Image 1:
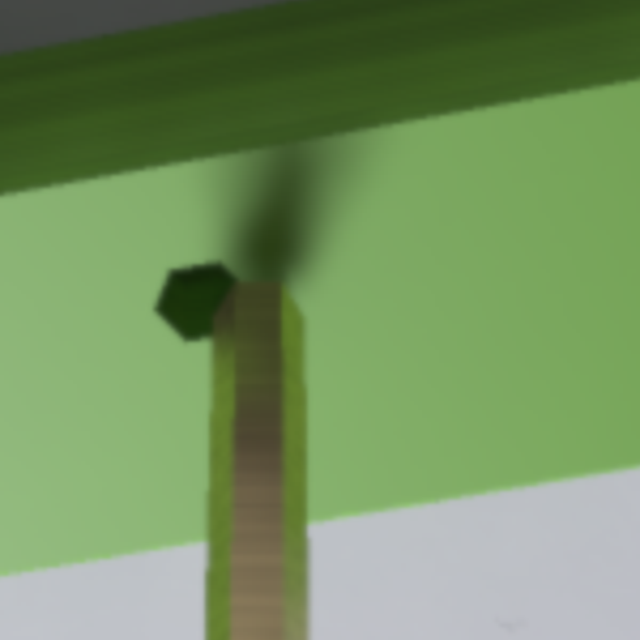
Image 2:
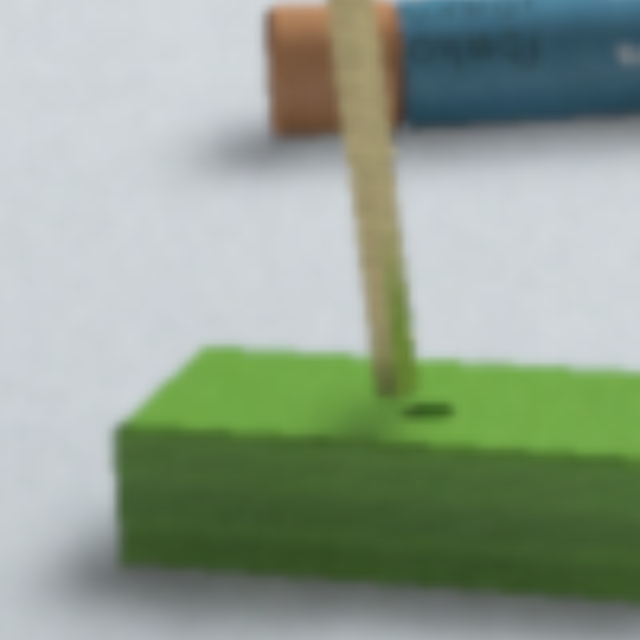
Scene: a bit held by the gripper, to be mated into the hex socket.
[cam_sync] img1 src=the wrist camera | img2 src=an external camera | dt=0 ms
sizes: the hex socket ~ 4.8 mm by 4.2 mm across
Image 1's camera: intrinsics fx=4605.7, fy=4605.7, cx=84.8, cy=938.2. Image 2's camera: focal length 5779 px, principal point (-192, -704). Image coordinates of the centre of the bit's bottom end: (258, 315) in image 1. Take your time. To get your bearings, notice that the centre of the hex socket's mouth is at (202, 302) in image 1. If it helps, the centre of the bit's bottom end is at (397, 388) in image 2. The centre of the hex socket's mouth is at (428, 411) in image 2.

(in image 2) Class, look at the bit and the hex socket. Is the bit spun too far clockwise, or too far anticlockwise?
clockwise
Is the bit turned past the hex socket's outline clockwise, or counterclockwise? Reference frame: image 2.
clockwise
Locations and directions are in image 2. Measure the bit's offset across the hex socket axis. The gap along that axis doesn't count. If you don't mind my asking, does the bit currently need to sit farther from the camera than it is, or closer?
closer
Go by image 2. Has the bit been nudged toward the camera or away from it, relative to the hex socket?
Away from it
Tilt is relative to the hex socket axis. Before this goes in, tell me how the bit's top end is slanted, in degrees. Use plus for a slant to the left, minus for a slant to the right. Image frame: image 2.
+3.0°
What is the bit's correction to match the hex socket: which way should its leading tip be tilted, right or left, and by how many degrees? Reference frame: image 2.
Left, 3.0 degrees
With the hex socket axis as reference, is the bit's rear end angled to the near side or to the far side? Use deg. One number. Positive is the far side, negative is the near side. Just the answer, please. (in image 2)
-8.5
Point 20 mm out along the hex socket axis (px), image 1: (208, 548)
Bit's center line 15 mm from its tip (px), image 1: (258, 454)
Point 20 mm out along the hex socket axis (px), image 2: (414, 176)
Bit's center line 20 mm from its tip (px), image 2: (370, 167)
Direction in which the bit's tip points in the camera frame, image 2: [0.14, 0.96, 0.26]
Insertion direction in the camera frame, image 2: [0.07, 0.99, 0.12]
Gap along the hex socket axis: 1.7 mm
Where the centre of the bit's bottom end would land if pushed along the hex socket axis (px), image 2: (398, 408)
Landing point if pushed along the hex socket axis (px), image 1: (258, 295)
